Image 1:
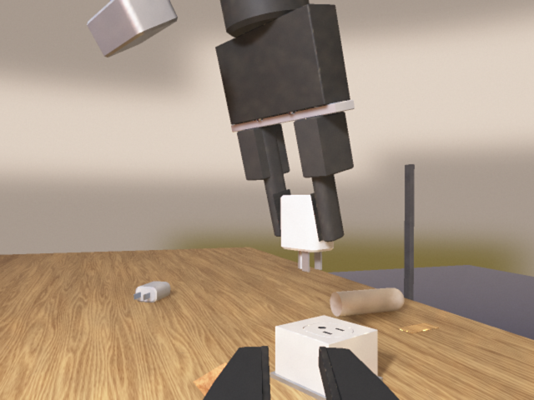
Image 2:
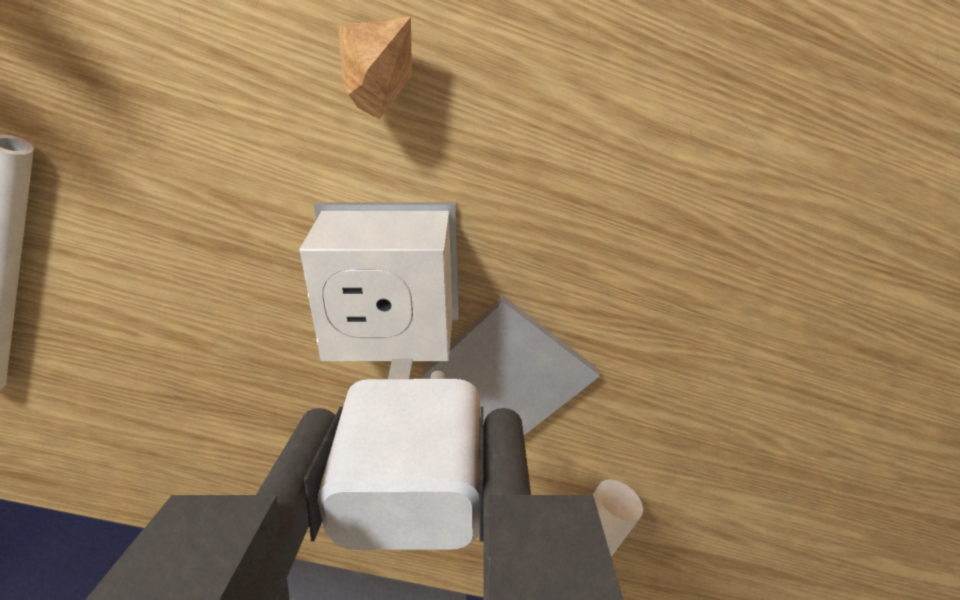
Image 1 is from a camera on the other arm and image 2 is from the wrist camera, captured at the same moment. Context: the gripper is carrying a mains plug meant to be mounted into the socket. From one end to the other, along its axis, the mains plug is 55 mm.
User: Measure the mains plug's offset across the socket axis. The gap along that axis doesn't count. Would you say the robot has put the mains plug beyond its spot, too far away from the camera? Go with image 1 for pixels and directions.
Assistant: Yes
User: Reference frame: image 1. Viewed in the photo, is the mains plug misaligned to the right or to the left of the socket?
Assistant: Left
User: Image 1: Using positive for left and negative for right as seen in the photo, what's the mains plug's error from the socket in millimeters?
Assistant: +15.3 mm
